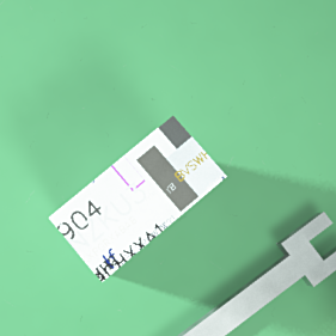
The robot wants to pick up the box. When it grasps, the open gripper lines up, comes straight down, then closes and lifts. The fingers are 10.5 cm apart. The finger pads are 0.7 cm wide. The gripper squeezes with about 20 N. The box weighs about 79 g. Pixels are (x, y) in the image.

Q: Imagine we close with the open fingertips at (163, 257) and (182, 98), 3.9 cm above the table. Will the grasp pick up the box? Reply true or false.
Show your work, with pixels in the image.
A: Way in: clear.
The fingers overlap it by 4.0 cm from their tips.
They meet a corner or a slope.
That's too steep for friction to hold.
Answer: false
